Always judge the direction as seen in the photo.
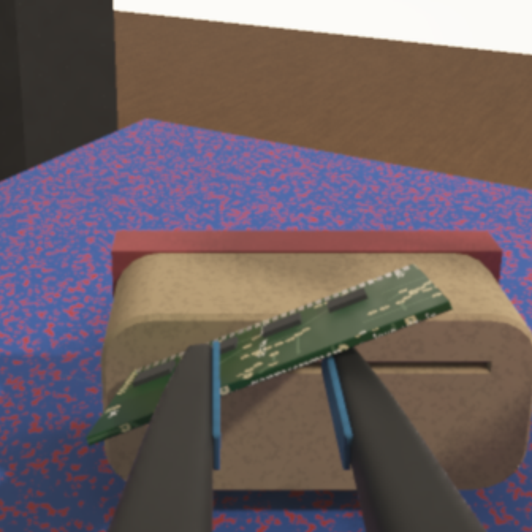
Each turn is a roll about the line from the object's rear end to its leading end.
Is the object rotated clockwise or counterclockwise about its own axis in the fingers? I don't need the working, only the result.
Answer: Counterclockwise
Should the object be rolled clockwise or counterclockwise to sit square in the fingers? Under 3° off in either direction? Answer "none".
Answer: Clockwise
